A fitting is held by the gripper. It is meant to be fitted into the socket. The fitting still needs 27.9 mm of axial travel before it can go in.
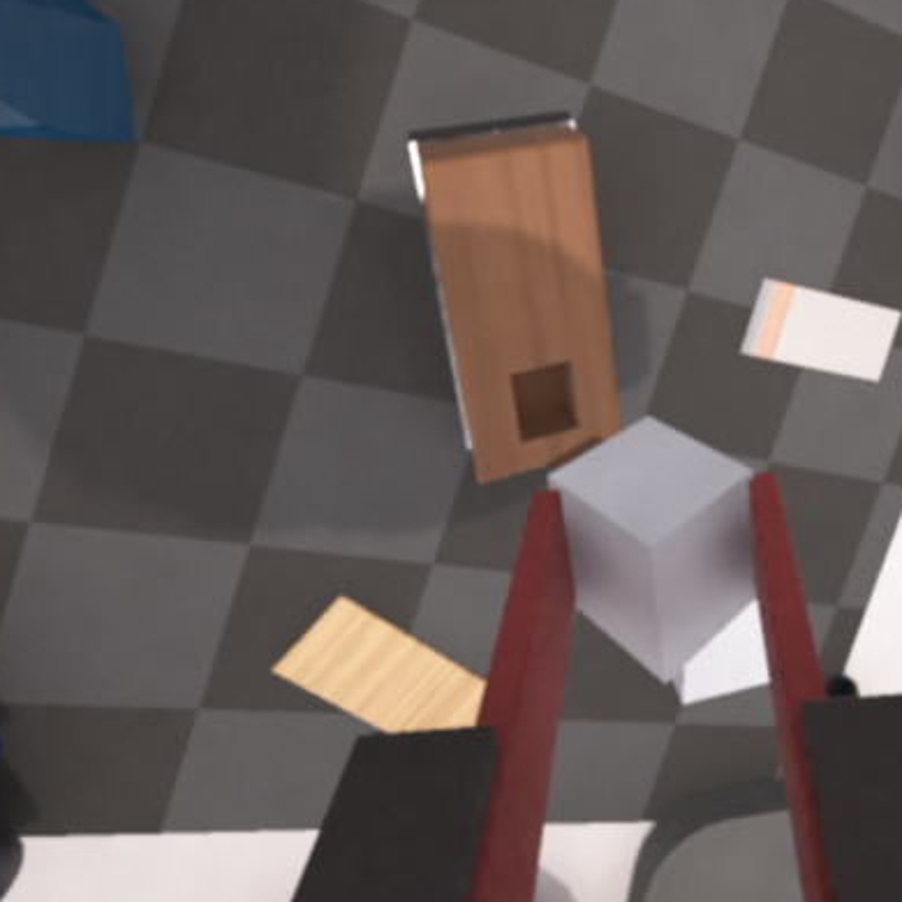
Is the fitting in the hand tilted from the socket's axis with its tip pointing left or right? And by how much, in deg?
Left, 24°
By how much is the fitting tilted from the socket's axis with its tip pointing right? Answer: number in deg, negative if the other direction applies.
-24
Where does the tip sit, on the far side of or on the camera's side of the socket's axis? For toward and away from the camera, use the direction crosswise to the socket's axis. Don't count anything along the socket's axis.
Far side
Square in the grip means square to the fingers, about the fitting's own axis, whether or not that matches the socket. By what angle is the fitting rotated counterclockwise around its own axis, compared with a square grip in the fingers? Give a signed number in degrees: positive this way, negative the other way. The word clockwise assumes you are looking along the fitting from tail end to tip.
0
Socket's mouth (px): (545, 401)
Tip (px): (574, 482)
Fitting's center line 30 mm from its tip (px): (688, 558)
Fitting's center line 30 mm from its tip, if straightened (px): (618, 595)
